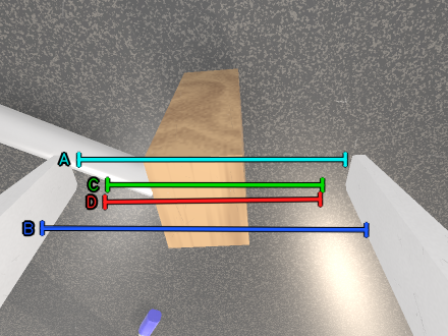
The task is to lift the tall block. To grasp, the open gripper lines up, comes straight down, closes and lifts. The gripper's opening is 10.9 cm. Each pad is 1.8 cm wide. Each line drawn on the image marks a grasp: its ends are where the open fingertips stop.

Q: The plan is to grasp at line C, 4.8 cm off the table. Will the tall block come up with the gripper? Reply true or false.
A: true
